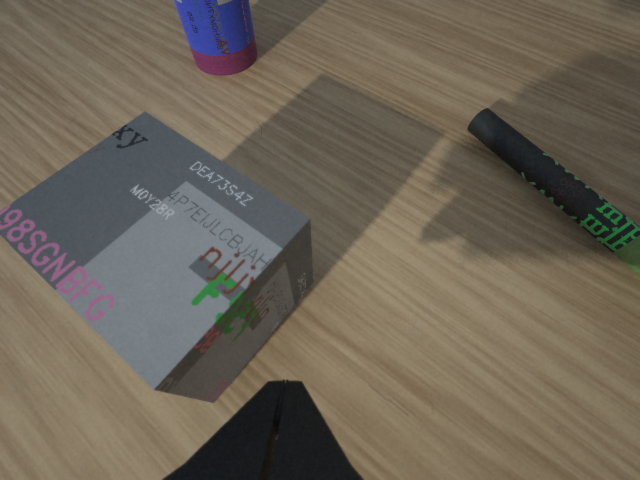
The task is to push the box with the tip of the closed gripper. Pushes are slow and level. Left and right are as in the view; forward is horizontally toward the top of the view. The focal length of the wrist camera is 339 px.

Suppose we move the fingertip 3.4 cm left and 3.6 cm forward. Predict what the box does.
It slides along with almost no turn.

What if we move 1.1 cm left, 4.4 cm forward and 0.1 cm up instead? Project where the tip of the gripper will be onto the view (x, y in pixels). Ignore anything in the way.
(259, 248)

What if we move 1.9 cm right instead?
(352, 386)
